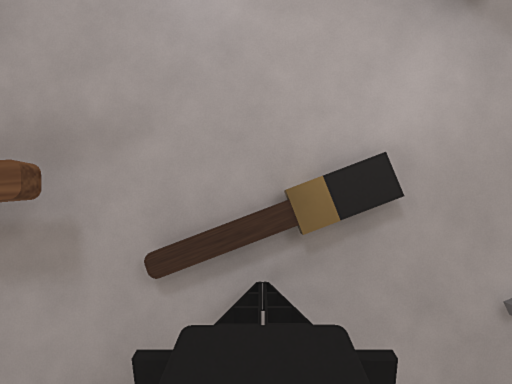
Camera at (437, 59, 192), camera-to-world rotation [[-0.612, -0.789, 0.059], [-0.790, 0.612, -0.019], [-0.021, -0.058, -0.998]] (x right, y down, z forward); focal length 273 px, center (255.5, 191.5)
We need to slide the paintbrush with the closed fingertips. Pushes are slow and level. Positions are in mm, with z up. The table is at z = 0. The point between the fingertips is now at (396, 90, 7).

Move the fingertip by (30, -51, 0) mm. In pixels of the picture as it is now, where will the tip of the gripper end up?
(294, 202)

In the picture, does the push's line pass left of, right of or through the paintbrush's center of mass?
Through it

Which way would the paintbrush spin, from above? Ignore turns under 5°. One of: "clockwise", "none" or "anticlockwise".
none

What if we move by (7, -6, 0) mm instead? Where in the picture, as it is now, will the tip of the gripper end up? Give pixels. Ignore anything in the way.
(262, 271)

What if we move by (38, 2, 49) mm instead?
(212, 254)
